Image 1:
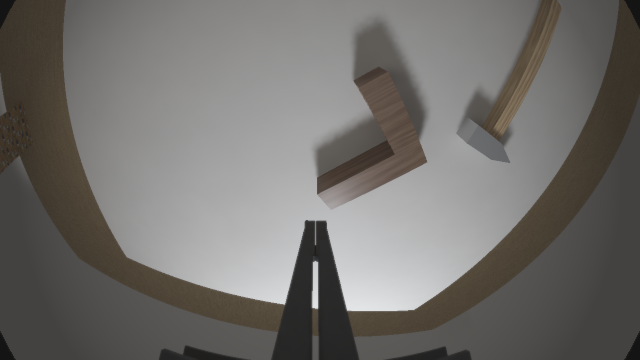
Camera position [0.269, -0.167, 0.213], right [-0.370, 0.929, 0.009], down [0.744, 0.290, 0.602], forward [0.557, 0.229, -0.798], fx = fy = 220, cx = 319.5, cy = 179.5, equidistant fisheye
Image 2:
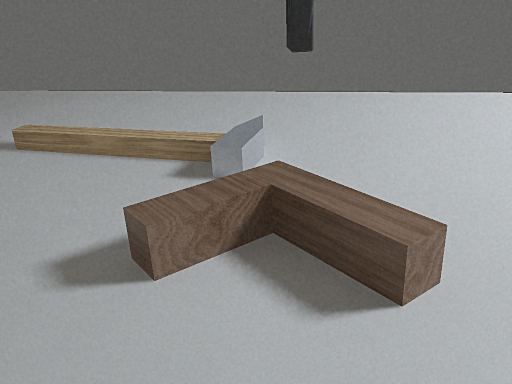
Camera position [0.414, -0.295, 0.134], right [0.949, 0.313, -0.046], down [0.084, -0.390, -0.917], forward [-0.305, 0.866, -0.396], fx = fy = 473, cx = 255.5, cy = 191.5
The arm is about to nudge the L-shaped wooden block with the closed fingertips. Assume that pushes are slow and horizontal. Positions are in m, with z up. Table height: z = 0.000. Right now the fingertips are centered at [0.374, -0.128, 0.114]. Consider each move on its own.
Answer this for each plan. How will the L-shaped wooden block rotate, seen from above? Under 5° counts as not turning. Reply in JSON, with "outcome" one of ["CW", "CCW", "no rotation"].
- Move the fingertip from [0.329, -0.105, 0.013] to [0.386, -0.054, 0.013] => {"outcome": "CCW"}
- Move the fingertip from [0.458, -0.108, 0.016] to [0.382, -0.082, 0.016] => {"outcome": "no rotation"}
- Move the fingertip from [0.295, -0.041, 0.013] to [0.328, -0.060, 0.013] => {"outcome": "no rotation"}
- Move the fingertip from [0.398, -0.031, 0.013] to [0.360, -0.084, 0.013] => {"outcome": "CW"}
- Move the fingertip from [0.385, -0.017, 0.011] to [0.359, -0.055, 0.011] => {"outcome": "no rotation"}
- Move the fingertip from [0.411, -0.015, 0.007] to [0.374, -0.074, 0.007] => {"outcome": "CW"}
